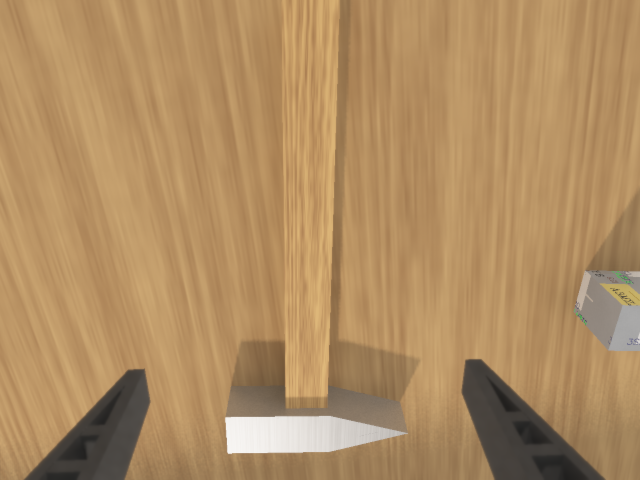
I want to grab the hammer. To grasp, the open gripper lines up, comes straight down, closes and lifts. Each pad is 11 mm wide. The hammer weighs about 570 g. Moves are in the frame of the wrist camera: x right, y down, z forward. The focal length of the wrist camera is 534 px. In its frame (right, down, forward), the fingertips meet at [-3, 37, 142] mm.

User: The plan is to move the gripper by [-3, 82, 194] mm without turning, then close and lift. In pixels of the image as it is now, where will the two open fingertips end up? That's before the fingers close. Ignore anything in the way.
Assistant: [242, 431] and [376, 427]

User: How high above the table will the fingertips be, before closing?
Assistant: 11 mm

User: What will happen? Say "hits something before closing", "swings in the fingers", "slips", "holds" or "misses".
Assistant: hits something before closing
